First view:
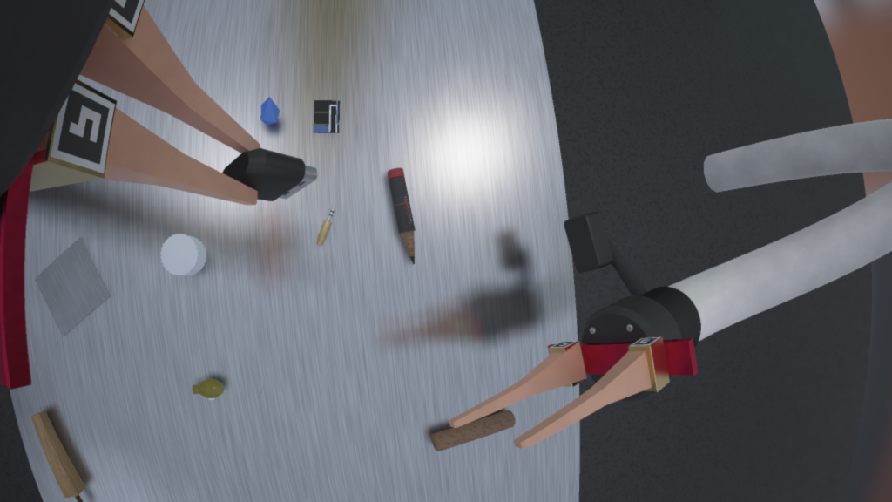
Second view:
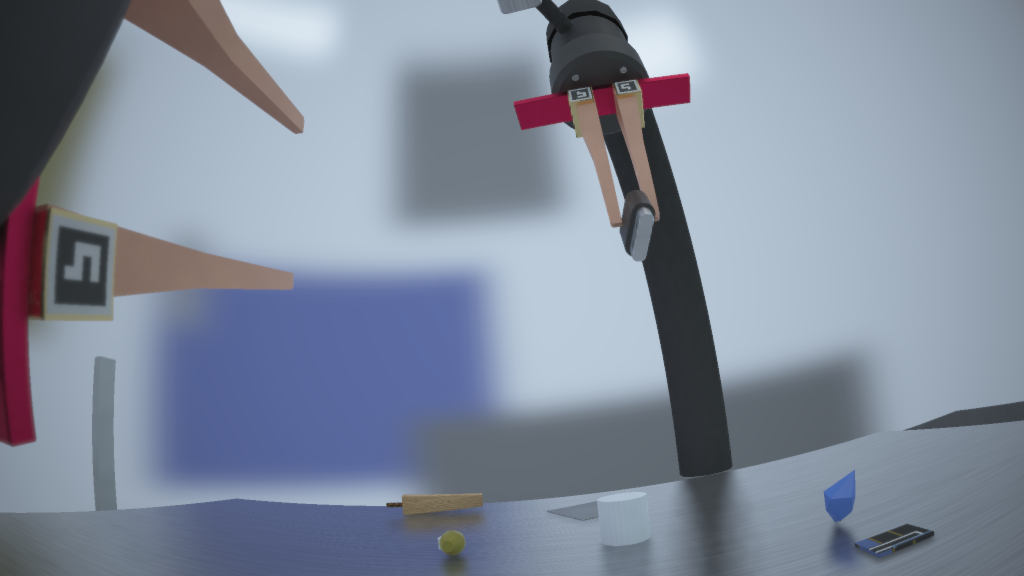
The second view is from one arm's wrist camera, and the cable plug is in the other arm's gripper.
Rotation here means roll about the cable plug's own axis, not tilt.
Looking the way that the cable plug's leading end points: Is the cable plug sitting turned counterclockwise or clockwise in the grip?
Counterclockwise

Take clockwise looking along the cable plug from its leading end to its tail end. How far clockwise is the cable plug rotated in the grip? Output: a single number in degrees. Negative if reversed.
18

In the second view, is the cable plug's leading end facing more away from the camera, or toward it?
Toward
